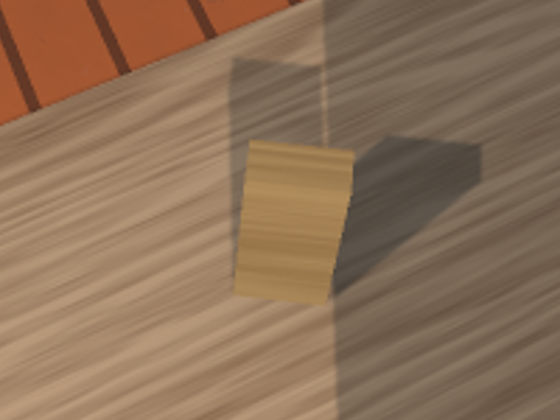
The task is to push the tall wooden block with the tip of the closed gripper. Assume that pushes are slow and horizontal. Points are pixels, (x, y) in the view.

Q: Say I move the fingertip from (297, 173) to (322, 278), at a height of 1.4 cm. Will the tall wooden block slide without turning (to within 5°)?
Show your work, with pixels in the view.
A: In the view, it goes mostly down.
The center of mass is at (289, 227). Projected to the push's height, it's at (283, 262).
The push's line passes right of the center of mass.
Pushing down, right of the center of mass, turns it clockwise.
Answer: No
